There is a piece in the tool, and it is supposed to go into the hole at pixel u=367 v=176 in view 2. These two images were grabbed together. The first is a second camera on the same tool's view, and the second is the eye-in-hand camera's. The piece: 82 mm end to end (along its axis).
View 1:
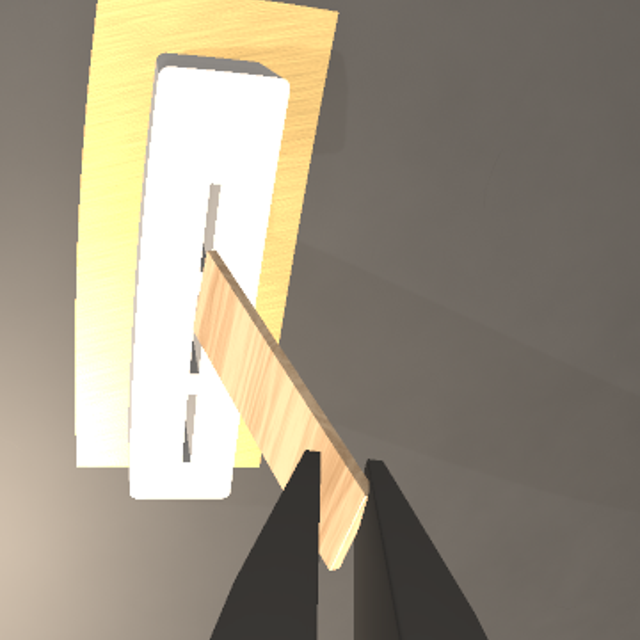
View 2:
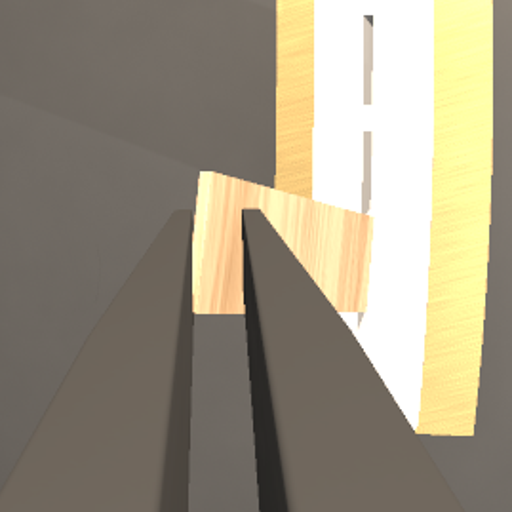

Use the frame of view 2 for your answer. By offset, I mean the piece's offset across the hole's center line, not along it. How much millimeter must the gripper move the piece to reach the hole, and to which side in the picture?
2 mm to the left

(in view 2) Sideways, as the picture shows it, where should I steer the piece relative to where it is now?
Further left

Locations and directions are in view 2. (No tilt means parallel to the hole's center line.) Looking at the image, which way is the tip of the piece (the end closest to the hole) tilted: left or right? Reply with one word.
right

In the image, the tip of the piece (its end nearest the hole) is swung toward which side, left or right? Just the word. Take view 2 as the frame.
right

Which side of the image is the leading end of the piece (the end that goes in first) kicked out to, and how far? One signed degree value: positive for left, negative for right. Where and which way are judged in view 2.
-17°

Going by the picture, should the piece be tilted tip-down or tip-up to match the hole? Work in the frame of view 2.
tip-up

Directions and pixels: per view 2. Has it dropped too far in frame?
Yes
